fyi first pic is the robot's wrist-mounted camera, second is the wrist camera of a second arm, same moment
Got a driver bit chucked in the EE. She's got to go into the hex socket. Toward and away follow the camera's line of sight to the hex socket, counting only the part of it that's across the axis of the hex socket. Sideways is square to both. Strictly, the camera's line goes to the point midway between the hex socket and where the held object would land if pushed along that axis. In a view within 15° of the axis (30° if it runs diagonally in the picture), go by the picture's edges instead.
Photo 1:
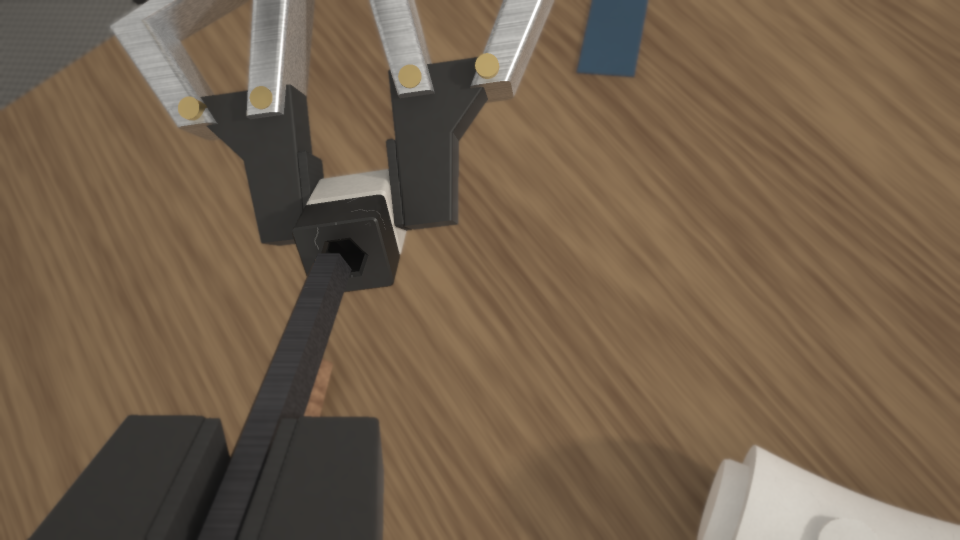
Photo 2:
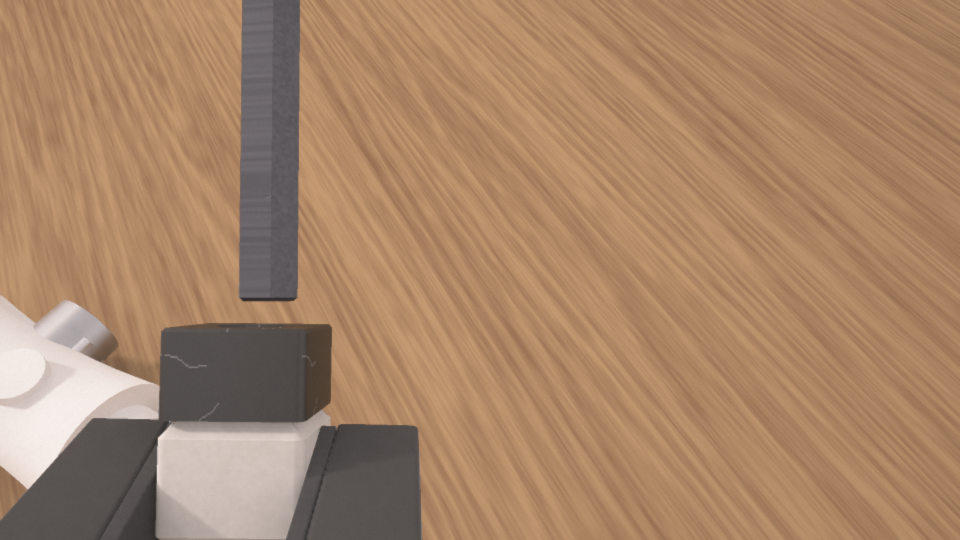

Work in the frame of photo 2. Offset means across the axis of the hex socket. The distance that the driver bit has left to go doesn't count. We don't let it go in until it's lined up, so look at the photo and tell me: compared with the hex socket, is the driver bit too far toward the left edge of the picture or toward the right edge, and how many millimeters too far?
Toward the right edge, 2 mm
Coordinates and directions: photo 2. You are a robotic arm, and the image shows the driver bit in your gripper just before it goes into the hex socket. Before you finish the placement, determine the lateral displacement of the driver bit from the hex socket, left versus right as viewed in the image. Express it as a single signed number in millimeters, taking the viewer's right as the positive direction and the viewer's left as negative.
+2 mm
